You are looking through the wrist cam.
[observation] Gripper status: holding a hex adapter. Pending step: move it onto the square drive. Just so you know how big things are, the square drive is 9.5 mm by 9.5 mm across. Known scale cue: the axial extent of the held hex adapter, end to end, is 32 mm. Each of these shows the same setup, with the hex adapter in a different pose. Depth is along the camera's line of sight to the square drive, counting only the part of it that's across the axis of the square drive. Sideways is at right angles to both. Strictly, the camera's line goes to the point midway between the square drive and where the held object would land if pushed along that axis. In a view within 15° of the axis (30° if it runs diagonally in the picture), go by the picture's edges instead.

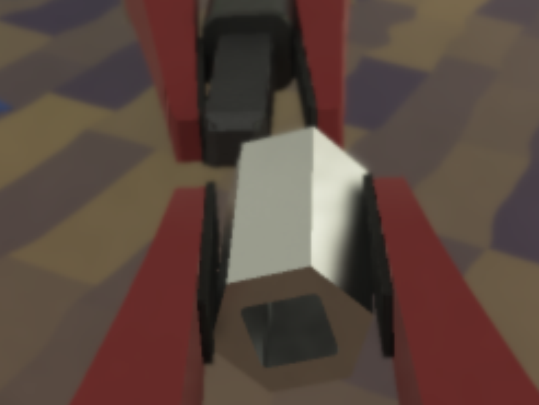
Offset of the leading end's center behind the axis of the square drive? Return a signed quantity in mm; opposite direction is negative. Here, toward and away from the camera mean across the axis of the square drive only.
0.0
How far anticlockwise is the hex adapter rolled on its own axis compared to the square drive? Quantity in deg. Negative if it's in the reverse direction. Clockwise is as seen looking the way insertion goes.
+14
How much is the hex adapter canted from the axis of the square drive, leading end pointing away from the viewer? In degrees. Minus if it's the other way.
-3
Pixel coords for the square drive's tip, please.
(235, 146)
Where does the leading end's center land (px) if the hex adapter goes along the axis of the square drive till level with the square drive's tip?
(297, 152)
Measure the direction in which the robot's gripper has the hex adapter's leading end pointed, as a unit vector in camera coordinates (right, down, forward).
[0.09, -0.53, 0.84]

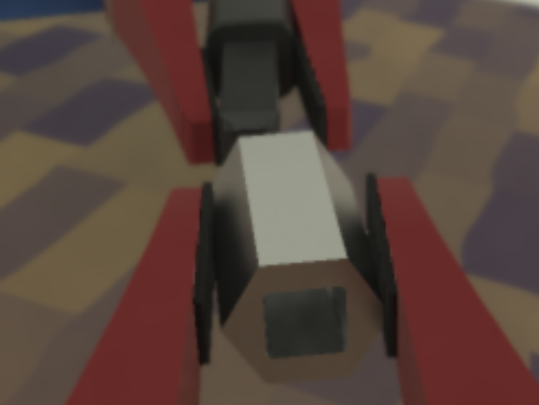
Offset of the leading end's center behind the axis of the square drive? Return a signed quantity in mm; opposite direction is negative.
-0.4
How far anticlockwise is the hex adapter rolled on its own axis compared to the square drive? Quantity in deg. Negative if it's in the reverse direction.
0
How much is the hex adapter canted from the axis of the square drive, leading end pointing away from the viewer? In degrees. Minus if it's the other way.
-3
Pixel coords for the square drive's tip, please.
(250, 145)
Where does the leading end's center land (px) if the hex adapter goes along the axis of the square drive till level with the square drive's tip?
(276, 142)
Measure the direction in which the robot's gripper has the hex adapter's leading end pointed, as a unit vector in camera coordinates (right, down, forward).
[-0.04, -0.49, 0.87]

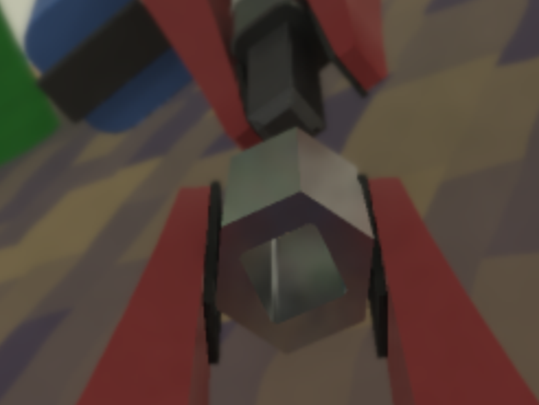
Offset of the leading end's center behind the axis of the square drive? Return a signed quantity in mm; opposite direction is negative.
+0.1
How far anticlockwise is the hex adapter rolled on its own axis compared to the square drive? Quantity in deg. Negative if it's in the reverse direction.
-13
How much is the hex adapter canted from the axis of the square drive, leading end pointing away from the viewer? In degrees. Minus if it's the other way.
+12
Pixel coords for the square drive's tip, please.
(287, 128)
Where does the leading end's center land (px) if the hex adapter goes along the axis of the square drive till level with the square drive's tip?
(286, 129)
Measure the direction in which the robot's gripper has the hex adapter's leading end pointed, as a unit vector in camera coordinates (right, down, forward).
[0.07, -0.26, 0.96]

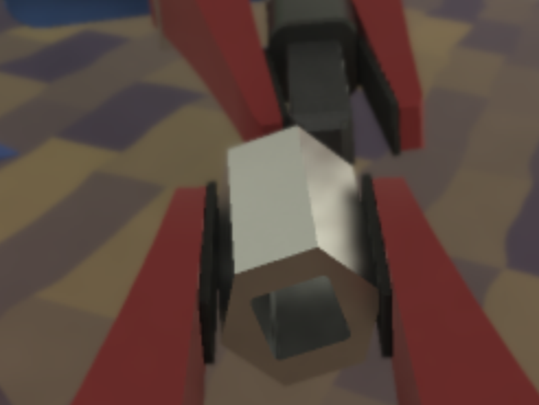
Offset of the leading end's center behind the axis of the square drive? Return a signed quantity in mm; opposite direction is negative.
+0.1
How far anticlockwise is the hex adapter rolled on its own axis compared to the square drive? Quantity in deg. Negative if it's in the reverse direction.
+15
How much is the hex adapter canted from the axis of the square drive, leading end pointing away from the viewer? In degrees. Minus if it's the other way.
-1
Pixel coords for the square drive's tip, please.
(323, 146)
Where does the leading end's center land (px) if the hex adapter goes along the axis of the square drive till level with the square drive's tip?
(281, 150)
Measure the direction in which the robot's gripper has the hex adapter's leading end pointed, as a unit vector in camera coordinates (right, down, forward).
[0.00, -0.47, 0.88]

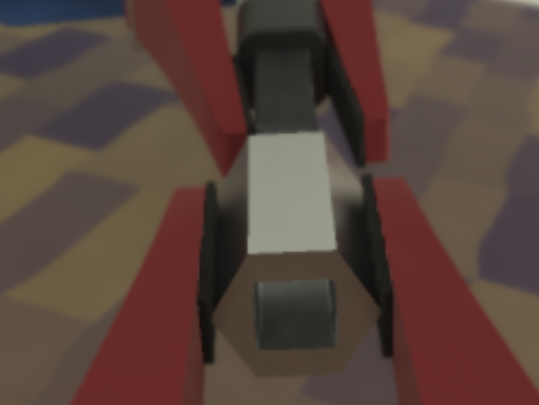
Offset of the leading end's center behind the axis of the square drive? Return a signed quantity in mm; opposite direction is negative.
0.0
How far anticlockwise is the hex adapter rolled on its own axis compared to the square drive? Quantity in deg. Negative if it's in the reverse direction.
0
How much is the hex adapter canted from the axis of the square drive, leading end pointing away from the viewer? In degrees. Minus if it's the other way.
0
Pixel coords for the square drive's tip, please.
(287, 157)
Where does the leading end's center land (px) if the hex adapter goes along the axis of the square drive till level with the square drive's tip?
(287, 157)
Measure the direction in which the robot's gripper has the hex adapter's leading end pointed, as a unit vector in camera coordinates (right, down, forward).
[0.05, -0.45, 0.89]

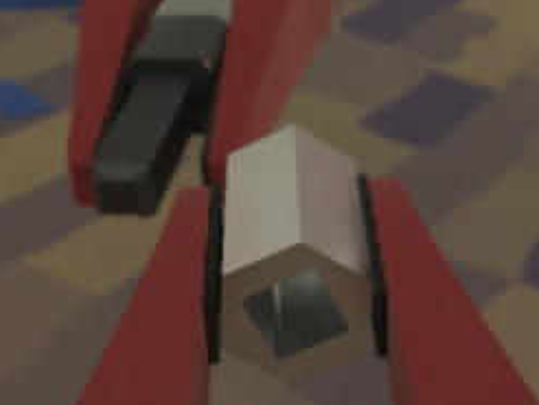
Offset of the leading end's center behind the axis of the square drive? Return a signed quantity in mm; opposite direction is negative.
-13.5
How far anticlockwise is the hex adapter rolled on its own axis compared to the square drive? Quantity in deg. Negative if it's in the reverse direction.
+24
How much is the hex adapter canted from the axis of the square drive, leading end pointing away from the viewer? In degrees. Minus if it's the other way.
+6
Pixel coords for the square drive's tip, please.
(120, 196)
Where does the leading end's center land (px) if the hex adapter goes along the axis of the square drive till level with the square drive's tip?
(290, 182)
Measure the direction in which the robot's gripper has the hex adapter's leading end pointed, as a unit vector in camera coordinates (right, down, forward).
[0.05, -0.45, 0.89]

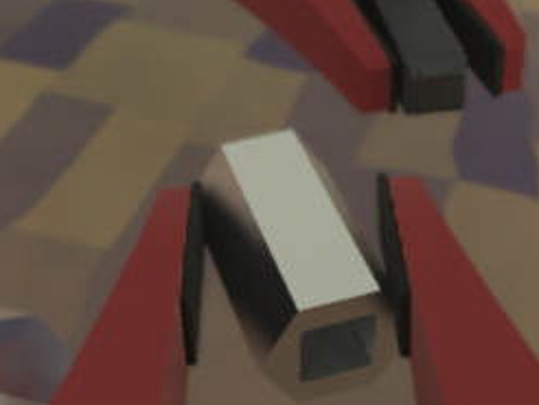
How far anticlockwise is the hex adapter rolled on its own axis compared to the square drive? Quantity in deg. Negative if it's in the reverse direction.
0
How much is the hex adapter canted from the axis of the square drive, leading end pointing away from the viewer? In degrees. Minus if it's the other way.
-12
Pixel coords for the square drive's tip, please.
(438, 92)
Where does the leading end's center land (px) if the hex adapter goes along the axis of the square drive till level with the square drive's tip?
(247, 139)
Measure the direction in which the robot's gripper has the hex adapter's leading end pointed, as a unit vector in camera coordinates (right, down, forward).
[-0.27, -0.62, 0.73]

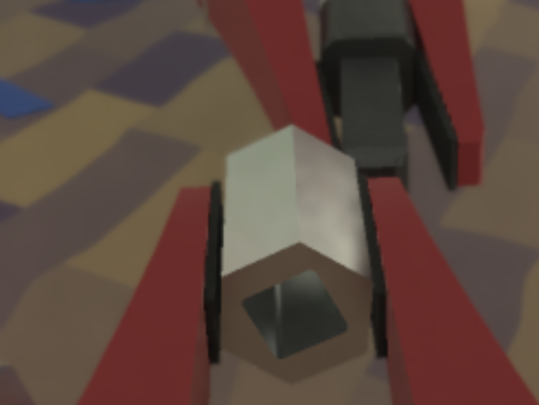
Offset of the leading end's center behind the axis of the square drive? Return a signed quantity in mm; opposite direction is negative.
+0.2
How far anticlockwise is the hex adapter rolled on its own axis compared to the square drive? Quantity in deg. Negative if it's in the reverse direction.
+25
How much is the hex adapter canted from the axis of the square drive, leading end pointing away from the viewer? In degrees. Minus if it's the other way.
+3
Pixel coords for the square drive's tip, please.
(375, 183)
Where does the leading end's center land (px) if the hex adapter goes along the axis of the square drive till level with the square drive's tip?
(289, 185)
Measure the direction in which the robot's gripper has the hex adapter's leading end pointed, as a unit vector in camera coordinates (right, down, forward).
[0.05, -0.45, 0.89]
